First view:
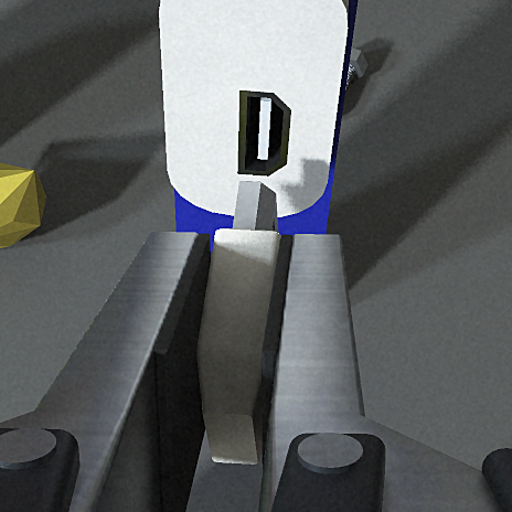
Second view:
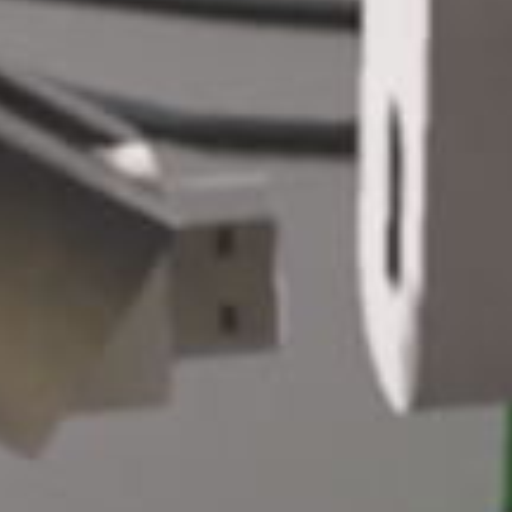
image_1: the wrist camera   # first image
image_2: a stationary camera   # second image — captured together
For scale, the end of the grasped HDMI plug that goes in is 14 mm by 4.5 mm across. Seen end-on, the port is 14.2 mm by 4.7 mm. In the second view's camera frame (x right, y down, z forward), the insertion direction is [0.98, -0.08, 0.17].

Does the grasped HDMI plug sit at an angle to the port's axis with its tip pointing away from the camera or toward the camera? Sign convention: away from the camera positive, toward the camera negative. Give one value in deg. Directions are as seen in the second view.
-3
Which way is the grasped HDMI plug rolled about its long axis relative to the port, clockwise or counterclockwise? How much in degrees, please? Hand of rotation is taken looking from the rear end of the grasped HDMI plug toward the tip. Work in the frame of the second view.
Counterclockwise, 5°
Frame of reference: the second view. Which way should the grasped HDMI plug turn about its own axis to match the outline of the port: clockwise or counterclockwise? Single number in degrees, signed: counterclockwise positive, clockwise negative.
-5
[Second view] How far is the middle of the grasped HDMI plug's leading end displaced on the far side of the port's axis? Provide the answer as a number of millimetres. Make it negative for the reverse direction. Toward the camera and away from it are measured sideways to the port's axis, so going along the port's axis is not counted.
1.7
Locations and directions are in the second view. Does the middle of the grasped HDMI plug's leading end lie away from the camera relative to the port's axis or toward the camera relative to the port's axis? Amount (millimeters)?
Away, 1.7 mm
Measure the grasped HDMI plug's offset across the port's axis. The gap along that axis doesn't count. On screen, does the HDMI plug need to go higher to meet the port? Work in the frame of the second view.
Yes
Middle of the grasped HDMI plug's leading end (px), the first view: (260, 214)
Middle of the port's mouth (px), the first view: (263, 135)
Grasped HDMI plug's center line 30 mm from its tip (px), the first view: (233, 427)
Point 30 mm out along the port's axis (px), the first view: (246, 329)
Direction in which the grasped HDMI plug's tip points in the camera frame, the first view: [0.06, -0.80, 0.60]
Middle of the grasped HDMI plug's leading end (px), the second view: (277, 265)
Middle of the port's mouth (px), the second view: (395, 199)
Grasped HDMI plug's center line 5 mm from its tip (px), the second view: (213, 271)
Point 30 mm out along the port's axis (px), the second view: (12, 225)
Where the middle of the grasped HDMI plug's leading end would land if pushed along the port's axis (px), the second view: (394, 257)
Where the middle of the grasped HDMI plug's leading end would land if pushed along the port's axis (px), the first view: (265, 159)
